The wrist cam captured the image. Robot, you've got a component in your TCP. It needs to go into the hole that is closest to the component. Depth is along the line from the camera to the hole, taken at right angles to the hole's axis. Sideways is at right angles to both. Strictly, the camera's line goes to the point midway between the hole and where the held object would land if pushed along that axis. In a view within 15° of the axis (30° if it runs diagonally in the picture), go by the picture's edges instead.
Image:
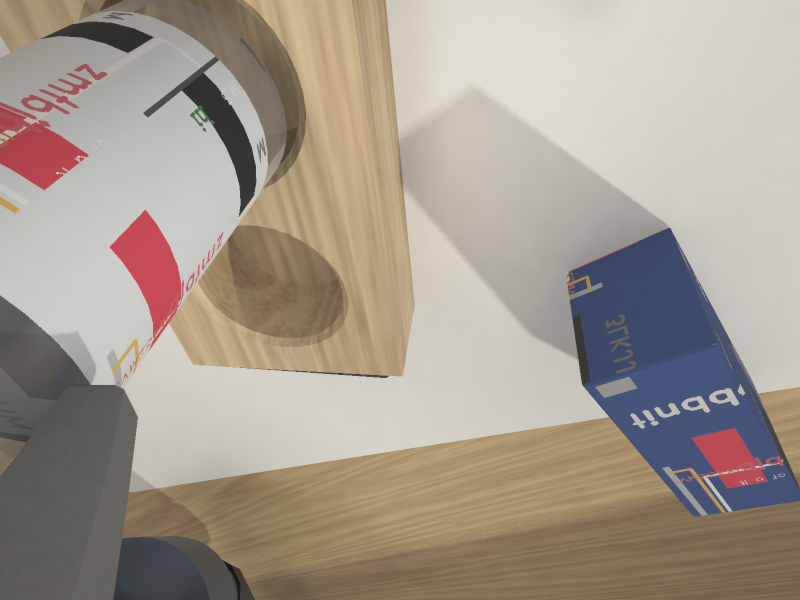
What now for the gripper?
Shift the component 0.001 m toward the top of the picture. Then guide it straight in.
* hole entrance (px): (194, 96)
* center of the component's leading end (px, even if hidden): (194, 104)
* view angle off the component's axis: 38 degrees
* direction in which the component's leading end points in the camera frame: [0.18, -0.69, 0.70]
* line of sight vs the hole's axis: 36 degrees
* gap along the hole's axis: 0.001 m
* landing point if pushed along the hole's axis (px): (196, 102)
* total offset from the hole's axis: 0.001 m
